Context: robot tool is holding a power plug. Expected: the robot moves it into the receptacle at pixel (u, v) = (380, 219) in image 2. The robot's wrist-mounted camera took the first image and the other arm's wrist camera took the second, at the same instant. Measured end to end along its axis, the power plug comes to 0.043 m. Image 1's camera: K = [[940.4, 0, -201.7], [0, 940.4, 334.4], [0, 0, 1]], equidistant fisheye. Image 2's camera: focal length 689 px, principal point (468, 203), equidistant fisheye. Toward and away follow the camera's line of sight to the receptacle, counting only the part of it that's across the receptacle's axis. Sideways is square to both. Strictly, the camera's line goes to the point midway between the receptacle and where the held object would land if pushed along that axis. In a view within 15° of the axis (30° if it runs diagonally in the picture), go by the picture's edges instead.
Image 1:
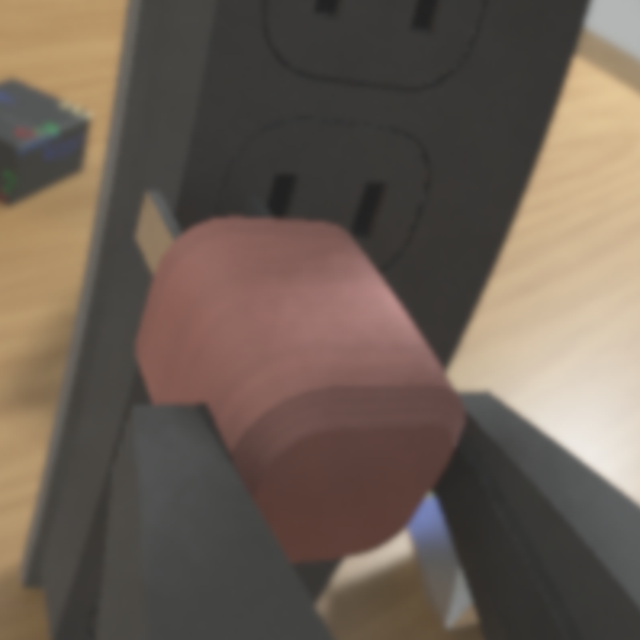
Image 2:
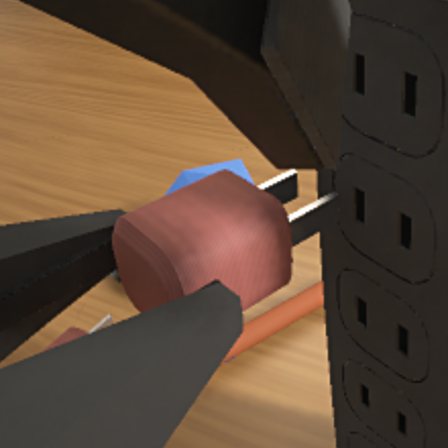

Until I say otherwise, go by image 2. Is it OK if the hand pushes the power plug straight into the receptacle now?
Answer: No. Tilt the power plug's rear end 2 degrees toward the top of the picture and 3 degrees further from the camera, pivoting on its tip. Shift the power plug 10 mm toward the bottom of the picture and 14 mm nearer to the camera. Then slide it straight in.

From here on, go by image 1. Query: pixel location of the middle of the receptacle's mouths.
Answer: (325, 207)

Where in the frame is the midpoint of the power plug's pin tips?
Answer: (196, 214)

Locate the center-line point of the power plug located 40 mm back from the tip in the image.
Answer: (333, 473)

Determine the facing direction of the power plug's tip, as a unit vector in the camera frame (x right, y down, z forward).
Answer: [0.02, -0.64, 0.77]

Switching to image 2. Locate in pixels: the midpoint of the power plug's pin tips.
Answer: (316, 193)

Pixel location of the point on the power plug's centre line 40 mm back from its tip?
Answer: (155, 280)

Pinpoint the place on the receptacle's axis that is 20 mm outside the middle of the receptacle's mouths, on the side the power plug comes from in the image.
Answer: (299, 262)

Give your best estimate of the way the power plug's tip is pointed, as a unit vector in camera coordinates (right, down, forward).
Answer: [0.59, -0.39, 0.71]

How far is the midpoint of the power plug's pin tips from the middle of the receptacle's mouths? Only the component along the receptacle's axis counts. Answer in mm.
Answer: 2 mm

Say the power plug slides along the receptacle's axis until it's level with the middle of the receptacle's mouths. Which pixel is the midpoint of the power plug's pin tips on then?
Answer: (323, 190)

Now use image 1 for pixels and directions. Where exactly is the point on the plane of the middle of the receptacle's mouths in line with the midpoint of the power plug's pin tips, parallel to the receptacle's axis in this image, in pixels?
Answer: (192, 206)

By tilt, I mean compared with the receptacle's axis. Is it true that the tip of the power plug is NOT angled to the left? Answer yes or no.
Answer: no

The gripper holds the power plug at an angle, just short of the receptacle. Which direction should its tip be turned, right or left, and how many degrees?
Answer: Right, 3 degrees
